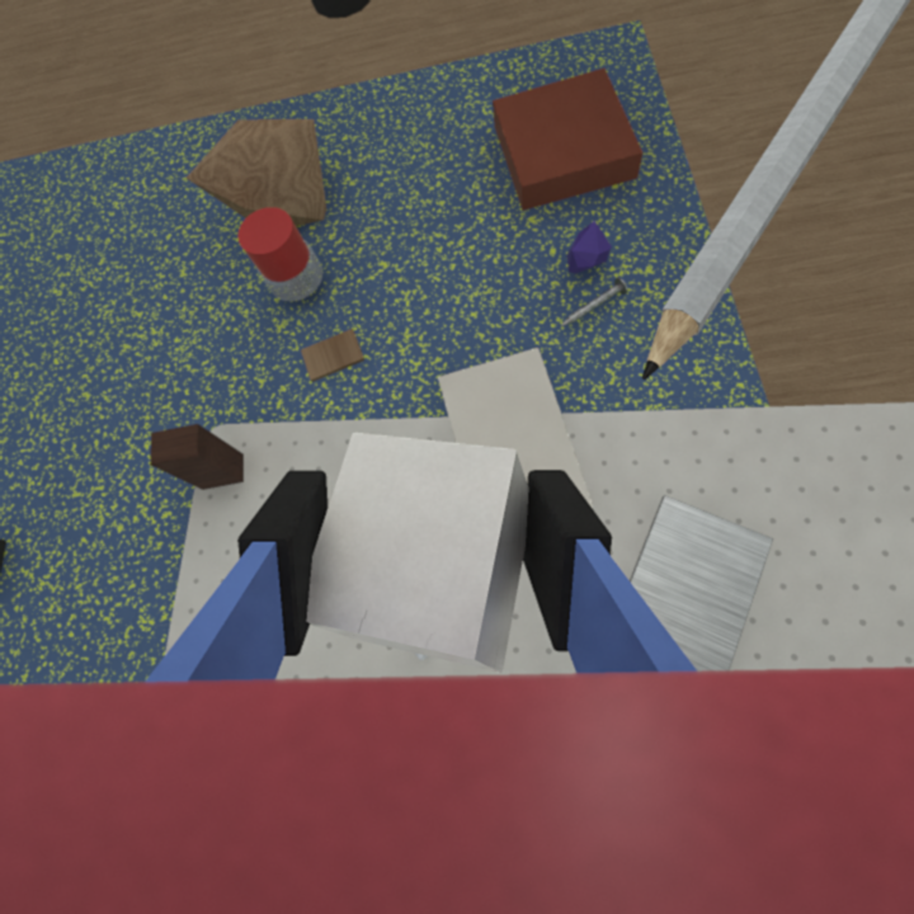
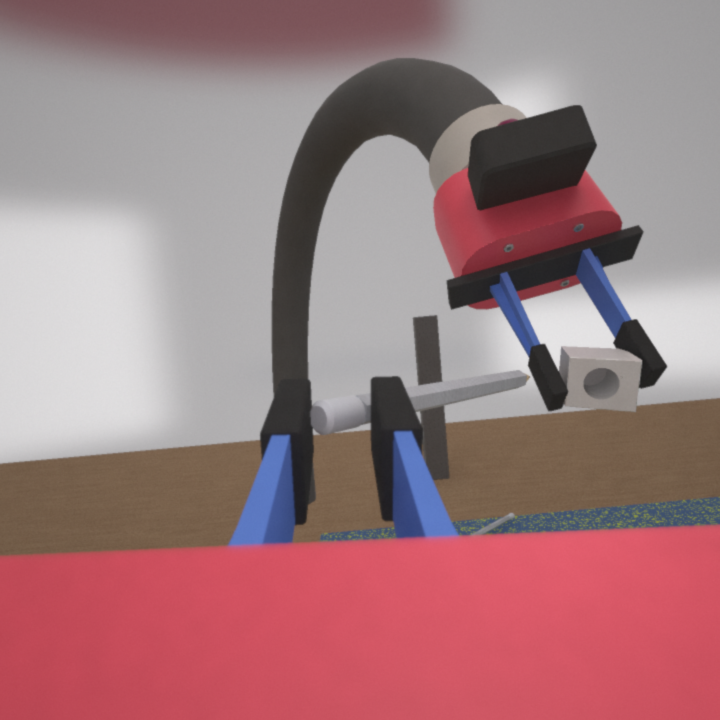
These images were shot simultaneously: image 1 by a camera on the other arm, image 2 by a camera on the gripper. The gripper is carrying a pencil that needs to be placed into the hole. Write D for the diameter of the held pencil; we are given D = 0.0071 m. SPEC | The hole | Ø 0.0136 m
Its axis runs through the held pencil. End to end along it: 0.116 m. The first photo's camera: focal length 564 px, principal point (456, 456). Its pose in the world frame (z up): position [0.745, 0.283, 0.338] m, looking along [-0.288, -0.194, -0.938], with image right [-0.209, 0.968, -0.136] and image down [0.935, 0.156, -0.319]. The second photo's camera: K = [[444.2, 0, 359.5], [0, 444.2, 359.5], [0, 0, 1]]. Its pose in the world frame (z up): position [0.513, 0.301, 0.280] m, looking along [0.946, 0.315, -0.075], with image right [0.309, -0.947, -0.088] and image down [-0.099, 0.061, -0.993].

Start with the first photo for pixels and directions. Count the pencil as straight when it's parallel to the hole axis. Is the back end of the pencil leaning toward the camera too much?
Yes
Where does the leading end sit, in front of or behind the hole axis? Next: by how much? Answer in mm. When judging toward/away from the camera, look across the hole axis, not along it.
10 mm in front
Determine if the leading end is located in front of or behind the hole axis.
in front
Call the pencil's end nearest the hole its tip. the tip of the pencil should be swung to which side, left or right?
right
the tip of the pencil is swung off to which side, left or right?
left
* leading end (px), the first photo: (643, 378)
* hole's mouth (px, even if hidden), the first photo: (451, 467)
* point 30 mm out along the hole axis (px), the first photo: (486, 323)
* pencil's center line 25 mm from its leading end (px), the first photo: (722, 255)
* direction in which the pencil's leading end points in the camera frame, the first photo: [-0.56, 0.82, -0.12]
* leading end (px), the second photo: (529, 376)
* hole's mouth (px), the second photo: (601, 383)
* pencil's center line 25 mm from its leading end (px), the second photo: (503, 381)
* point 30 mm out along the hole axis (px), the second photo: (618, 403)
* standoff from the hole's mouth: 17 mm
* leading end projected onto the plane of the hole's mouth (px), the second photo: (527, 368)
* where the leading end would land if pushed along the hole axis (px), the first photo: (632, 477)
